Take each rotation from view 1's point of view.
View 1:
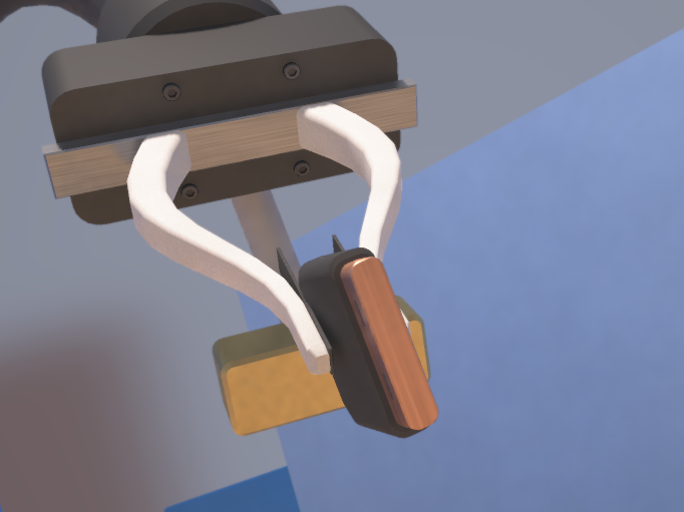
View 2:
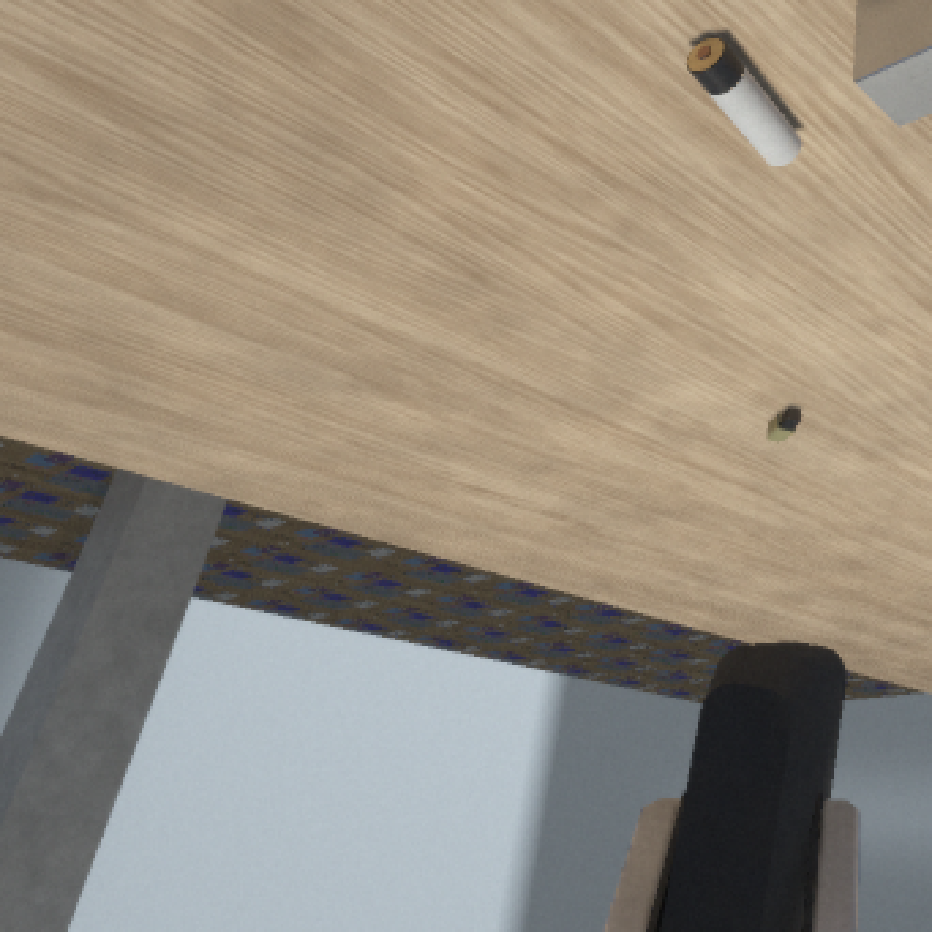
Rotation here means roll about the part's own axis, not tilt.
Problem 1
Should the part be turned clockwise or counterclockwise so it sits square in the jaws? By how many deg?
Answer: Clockwise, 8 degrees

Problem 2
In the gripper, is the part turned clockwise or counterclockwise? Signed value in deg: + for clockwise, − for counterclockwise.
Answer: -8

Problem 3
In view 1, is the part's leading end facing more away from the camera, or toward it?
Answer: Toward

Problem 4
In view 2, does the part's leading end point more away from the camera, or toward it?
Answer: Away
